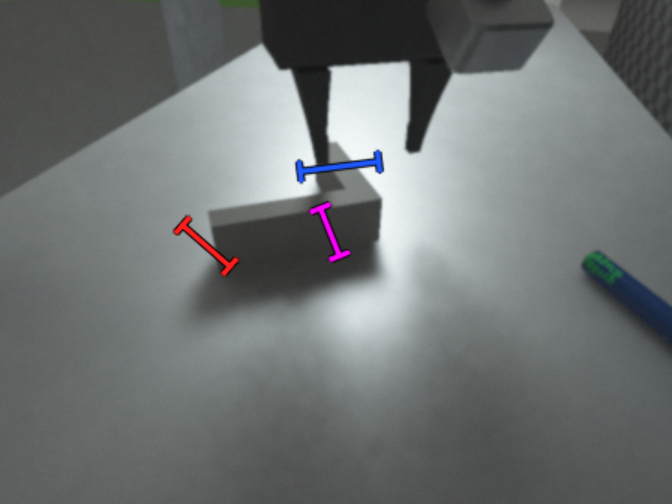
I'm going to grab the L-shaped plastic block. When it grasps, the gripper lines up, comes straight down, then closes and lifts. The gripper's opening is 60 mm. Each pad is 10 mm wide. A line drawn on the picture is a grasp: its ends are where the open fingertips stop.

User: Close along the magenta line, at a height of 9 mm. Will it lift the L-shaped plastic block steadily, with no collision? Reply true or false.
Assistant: true
